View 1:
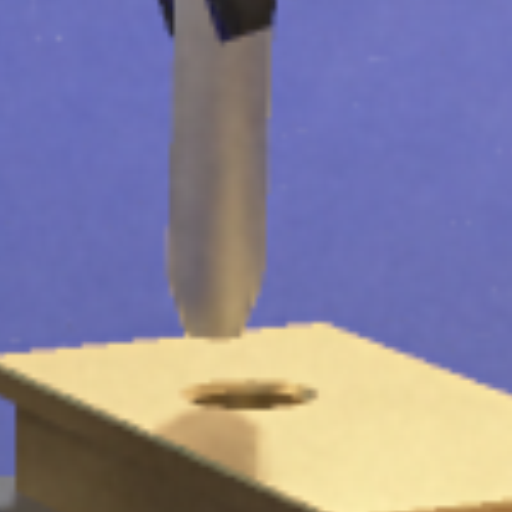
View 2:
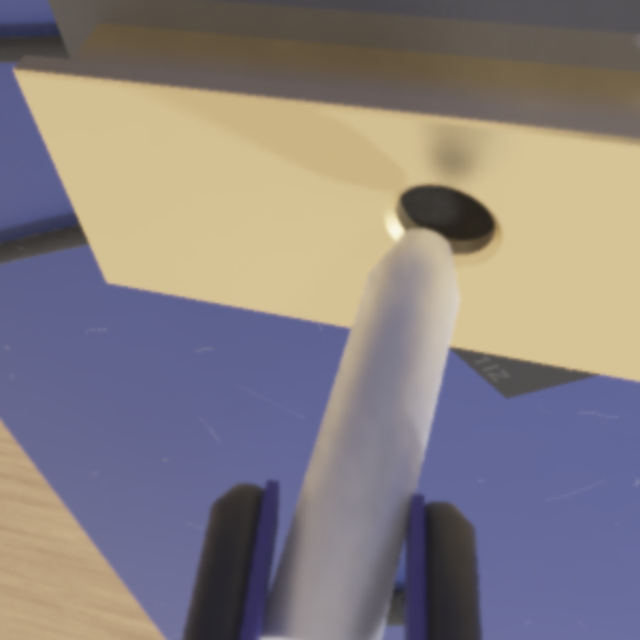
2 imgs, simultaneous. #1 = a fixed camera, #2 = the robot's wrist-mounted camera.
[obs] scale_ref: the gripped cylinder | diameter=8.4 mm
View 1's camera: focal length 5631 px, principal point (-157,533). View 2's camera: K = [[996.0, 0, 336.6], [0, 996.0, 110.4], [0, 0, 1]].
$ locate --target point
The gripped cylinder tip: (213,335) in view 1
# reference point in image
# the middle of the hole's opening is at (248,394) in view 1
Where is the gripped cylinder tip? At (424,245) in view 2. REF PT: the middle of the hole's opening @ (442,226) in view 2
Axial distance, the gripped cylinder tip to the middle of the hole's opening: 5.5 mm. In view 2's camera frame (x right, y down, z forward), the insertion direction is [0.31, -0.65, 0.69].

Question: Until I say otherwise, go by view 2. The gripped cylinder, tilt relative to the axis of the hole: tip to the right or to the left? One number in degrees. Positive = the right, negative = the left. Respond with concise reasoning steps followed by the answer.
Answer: Tip at (424,245)
30 mm back along its center line: (337,569)
If it were straight, that would be at (322,557)
The difference has a component of 18.0 px to the right
At about 14.0 px/mm, that's 18.0 / 14.0 = 1.3 mm
Its back end leans asin(1.3 / 30) = 2° that way, so its tip points to the left
Final answer: -2
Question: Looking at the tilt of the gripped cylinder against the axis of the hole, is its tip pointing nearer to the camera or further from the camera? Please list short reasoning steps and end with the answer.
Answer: If it were straight, the gripped cylinder would be seen about 51° from end-on
It's seen about 54° from end-on
Its back end leans 54 - 51 = 3° further from the camera, so its tip points nearer to the camera
Final answer: nearer
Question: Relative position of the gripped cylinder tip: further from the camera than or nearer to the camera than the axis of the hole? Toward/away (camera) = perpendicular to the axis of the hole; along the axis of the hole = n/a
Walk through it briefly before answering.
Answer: View 2: tip at (424,245), hole at (442,226)
View 1: tip at (213,335), hole at (248,394)
Let g be the gap along the axis, d the offset away from view 2's camera, and s the offset to the right in view 2
s ≈ -1.0 mm
In view 2 it looks 2.2 mm out along the axis: 0.77 g + 0.64 d = 2.2
In view 1 it looks -3.0 mm across the axis (right is positive): 0.98 d - 0.18 s = -3.0
Solving: g = 5.6 mm, d = -3.2 mm
Final answer: nearer
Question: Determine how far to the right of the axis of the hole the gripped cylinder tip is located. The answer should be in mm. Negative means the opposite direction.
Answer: -1.0
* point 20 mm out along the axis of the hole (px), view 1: (248,165)
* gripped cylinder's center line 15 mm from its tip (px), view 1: (219,160)
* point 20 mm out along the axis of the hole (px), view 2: (387,399)
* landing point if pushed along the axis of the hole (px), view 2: (439,202)
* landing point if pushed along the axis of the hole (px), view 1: (213,398)
